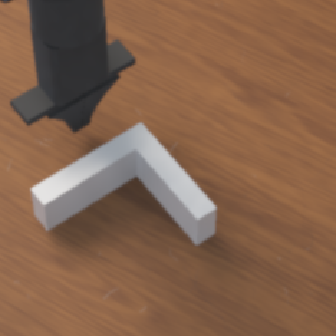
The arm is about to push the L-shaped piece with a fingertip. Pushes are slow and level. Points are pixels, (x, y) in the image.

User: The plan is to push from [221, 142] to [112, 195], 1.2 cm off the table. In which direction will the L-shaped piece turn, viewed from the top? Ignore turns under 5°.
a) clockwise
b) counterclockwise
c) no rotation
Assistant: c
